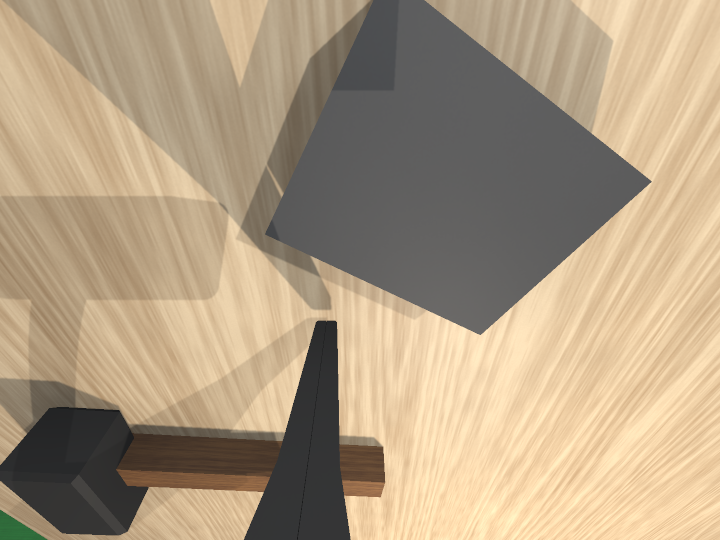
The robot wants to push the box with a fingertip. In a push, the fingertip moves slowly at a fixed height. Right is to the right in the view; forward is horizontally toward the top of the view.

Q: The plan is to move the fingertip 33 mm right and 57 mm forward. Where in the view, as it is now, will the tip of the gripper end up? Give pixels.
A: (410, 208)

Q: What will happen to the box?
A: It slides along with almost no turn.

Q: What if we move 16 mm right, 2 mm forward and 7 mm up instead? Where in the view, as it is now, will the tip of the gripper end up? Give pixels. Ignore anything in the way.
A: (362, 333)

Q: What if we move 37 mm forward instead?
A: (321, 254)
